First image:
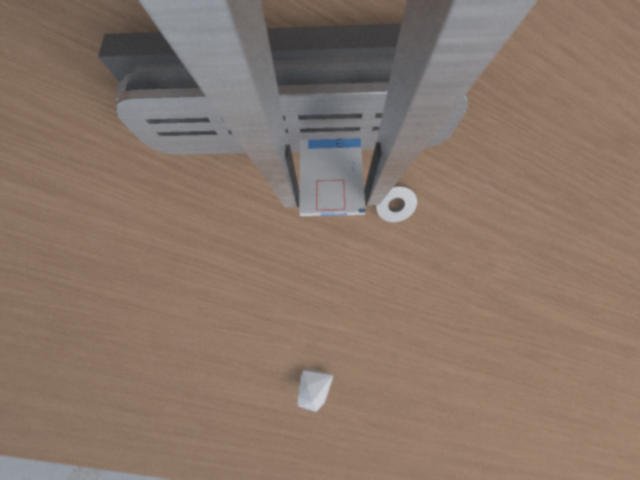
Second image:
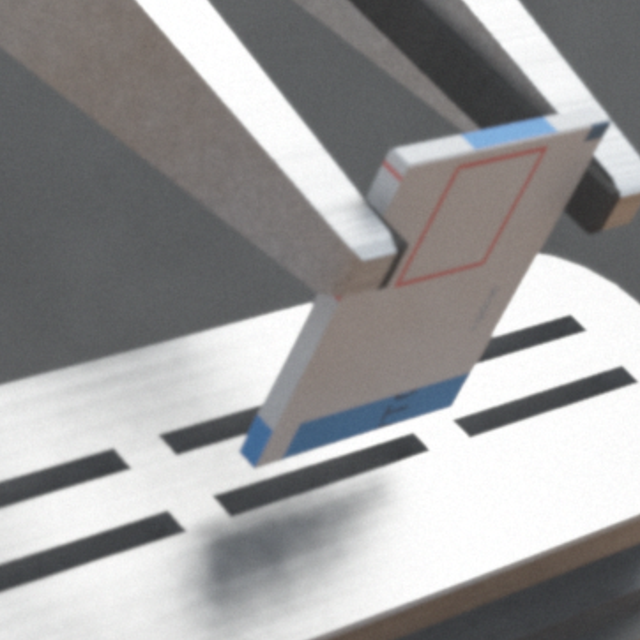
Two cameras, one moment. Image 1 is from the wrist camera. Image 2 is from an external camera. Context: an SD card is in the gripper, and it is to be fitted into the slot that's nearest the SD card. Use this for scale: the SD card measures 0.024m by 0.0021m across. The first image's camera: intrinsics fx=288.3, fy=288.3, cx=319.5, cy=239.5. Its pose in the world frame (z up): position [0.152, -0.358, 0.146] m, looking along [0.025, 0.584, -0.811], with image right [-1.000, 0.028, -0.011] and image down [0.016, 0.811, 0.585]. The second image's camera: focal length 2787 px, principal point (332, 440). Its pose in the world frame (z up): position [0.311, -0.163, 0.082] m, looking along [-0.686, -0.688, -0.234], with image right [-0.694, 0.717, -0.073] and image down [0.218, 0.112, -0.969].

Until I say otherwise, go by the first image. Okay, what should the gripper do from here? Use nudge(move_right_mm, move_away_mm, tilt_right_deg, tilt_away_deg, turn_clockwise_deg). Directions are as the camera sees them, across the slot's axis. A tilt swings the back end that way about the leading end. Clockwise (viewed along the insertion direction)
nudge(0.0, 0.0, 0, 0, 0)
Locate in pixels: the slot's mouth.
(330, 129)
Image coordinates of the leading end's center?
(330, 140)
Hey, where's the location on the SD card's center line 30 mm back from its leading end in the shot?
(332, 209)
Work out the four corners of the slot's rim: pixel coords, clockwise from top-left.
(299, 128), (360, 126), (360, 131), (300, 132)
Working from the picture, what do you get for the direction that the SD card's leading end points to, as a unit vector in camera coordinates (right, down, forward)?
[-0.01, -0.95, 0.30]
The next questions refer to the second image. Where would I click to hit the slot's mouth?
(325, 472)
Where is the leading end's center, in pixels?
(348, 430)
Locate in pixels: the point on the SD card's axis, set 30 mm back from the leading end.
(495, 154)
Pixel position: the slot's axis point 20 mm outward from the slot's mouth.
(417, 297)
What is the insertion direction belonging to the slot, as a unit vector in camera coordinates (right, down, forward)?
[-0.37, 0.71, 0.60]
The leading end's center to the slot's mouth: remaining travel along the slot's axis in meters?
0.005 m
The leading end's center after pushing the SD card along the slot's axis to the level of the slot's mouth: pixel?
(325, 472)
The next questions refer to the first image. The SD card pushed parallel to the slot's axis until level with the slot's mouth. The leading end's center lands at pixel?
(330, 129)
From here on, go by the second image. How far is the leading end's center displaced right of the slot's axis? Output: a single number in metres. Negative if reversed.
0.000
